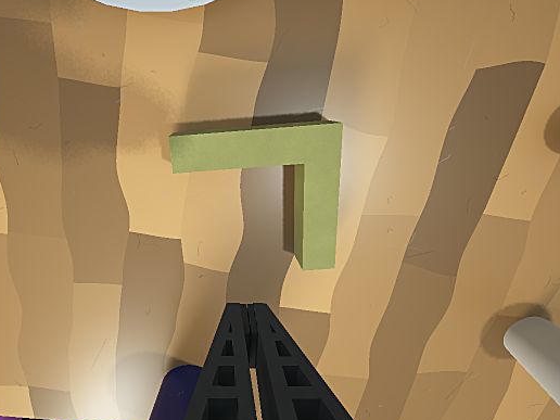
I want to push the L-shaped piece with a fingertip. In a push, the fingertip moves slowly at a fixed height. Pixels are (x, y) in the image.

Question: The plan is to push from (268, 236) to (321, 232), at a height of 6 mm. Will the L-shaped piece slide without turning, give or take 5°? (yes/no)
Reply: no
